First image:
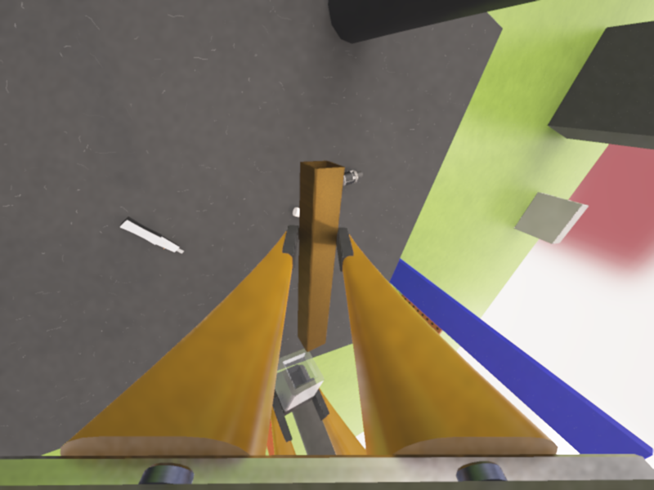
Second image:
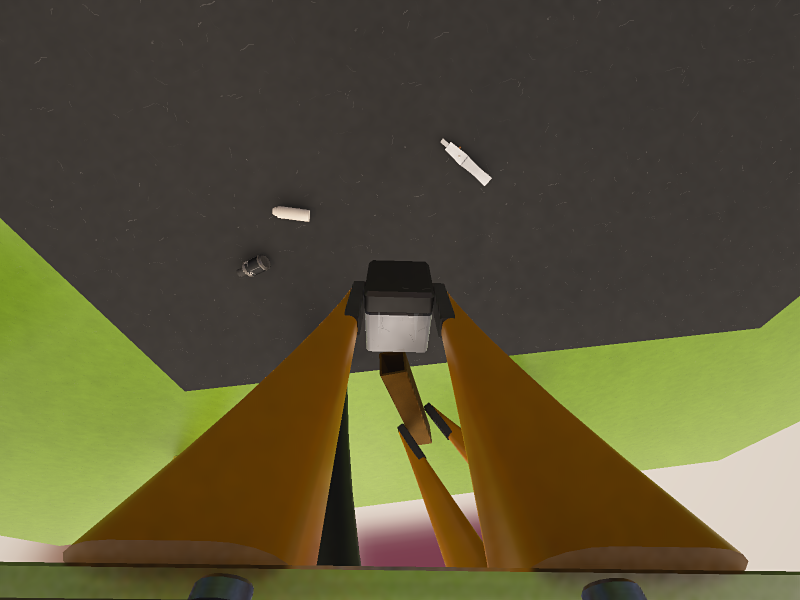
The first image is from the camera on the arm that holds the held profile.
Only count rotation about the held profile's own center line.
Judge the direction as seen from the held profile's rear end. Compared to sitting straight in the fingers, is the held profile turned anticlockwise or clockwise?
anticlockwise
